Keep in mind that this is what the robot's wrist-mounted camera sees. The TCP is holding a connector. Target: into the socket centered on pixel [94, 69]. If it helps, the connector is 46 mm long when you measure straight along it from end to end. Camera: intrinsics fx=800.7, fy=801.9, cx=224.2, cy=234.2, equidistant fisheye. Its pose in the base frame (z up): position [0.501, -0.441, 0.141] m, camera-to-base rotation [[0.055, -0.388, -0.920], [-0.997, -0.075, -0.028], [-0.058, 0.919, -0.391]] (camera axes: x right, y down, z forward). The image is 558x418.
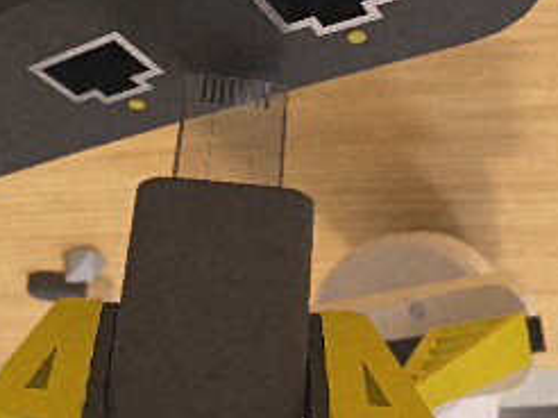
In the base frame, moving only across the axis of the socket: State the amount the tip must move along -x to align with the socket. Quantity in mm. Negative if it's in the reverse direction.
+3
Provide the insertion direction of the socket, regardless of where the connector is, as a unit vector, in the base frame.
[0.00, 0.00, -1.00]
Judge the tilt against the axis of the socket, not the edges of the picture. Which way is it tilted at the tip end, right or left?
right
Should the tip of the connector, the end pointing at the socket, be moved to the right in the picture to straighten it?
No
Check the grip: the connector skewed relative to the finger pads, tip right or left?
right
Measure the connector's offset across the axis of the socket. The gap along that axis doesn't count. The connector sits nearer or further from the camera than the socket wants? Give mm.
Nearer, 4 mm.
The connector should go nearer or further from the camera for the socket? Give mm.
Further, 4 mm.
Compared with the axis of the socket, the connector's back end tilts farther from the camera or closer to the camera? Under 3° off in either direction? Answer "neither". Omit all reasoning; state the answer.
neither
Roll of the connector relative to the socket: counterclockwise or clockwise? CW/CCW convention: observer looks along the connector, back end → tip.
clockwise
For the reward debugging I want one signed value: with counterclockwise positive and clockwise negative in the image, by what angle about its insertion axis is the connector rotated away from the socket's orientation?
-34°
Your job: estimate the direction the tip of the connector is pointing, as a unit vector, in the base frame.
[-0.03, -0.03, -1.00]
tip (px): (236, 93)
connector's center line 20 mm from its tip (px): (220, 250)
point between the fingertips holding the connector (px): (211, 324)
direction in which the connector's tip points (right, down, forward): [0.09, -0.91, 0.41]
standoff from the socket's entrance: 4 mm
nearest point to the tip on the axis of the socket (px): (90, 95)
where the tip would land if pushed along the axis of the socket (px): (237, 66)
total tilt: 2°
